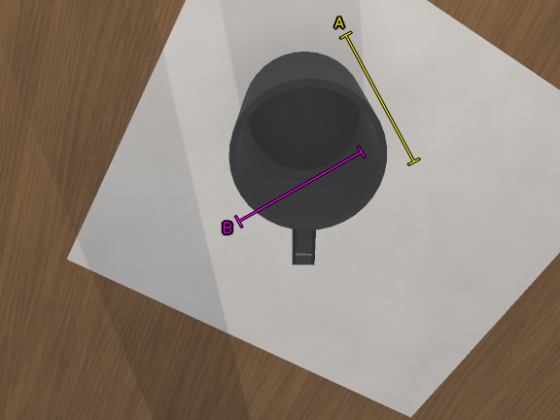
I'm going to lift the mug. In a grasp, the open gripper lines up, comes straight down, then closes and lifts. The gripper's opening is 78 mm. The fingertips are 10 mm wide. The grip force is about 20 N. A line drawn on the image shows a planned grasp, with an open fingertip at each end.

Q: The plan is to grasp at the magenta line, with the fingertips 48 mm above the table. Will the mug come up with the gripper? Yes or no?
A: No
